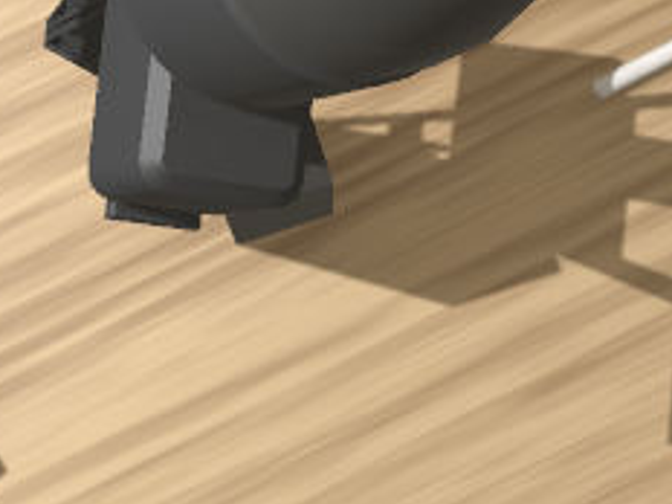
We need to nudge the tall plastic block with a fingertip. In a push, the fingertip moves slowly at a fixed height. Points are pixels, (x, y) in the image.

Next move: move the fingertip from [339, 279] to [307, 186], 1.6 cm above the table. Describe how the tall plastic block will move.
It slides, and turns counterclockwise by about 30° (seen from above).
